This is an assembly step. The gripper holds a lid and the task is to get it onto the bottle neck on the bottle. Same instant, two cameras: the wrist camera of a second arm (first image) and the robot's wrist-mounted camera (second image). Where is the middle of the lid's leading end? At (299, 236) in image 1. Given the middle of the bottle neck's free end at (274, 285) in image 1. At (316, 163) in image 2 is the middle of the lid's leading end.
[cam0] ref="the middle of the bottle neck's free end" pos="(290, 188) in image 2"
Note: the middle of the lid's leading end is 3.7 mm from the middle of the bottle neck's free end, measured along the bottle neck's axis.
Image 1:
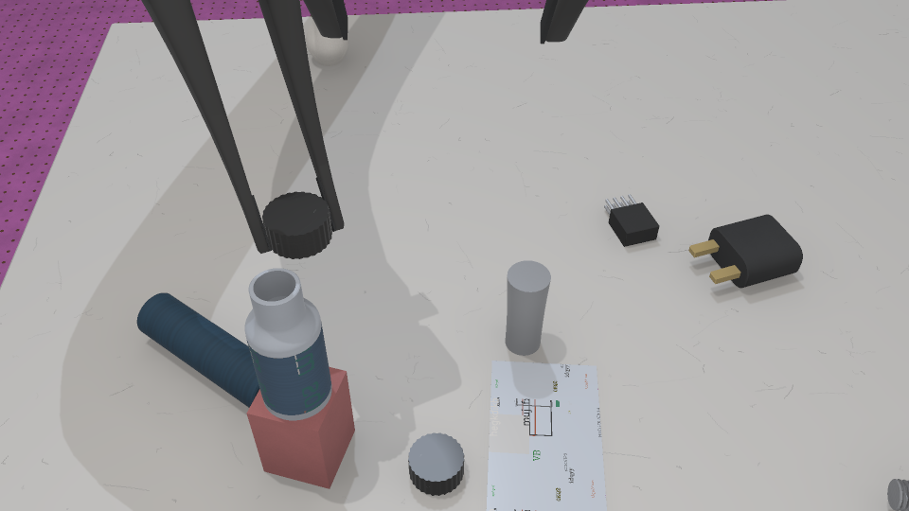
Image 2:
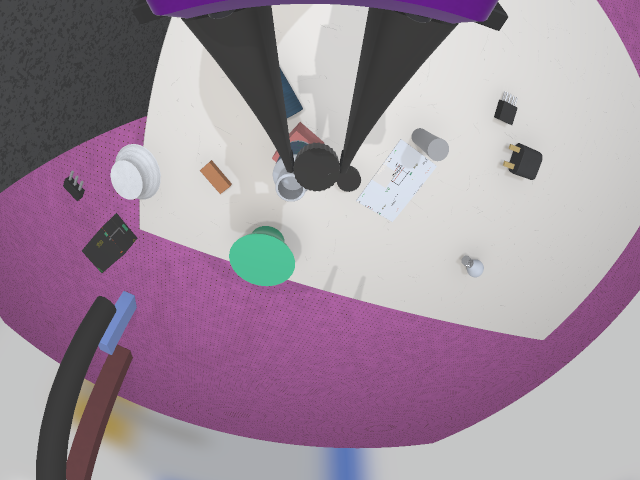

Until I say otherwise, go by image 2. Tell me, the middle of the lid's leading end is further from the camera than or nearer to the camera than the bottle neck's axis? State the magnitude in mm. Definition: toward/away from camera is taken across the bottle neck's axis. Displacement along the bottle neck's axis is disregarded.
20.1 mm nearer
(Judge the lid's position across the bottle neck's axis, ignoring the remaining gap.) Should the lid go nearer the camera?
No
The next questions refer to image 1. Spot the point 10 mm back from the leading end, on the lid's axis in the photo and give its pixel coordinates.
(296, 217)
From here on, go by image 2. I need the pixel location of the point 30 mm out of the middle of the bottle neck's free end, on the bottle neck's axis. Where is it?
(285, 211)
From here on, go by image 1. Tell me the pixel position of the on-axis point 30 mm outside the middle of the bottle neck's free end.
(261, 227)
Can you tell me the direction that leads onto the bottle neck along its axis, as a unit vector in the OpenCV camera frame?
[0.00, 0.71, 0.71]
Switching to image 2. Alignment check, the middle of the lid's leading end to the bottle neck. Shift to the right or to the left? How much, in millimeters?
13.6 mm left
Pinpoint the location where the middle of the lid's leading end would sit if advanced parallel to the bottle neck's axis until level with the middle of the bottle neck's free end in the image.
(316, 161)
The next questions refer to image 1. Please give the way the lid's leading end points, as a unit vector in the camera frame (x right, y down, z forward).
[-0.01, 0.71, 0.70]
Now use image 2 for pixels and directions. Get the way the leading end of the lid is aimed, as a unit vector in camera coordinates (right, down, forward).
[-0.01, -0.57, 0.82]
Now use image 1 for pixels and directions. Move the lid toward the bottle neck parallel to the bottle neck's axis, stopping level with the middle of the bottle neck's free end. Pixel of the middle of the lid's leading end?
(301, 243)
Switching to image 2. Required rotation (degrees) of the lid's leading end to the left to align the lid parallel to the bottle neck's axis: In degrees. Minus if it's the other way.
0
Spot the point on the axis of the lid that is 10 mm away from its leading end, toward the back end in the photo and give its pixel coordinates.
(316, 168)
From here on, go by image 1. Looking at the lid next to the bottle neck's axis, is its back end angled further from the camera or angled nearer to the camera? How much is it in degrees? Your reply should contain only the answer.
0°
